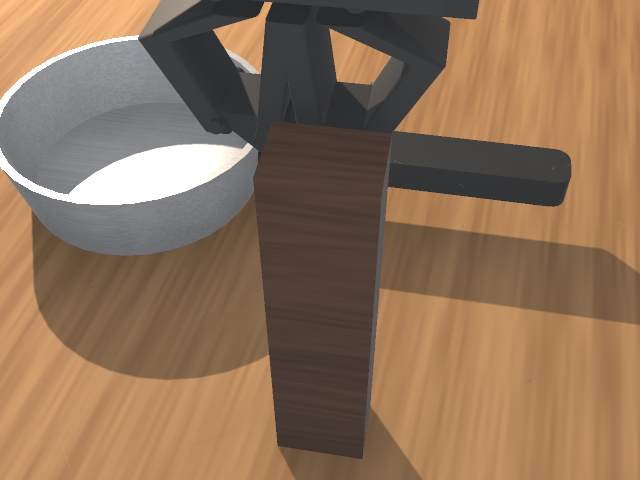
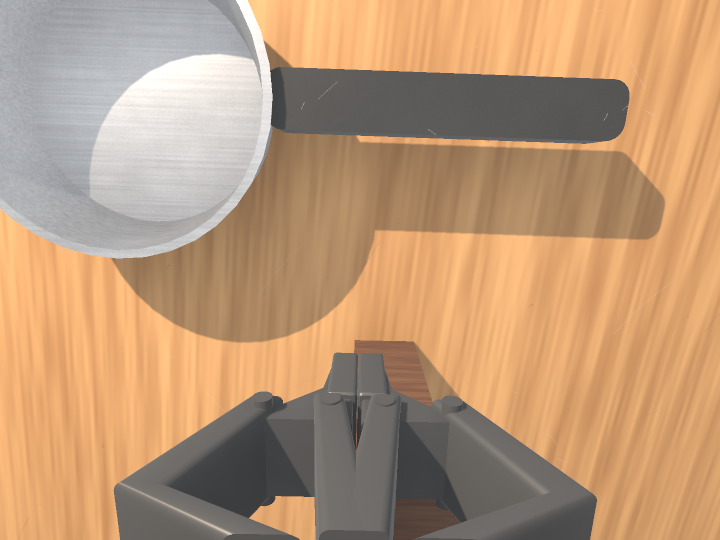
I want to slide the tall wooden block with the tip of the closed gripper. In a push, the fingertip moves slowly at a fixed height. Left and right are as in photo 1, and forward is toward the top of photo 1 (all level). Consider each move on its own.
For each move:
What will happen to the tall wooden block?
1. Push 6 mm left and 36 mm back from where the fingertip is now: It starts to tip over.
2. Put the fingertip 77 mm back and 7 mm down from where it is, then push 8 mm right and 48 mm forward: It starts to tip over.
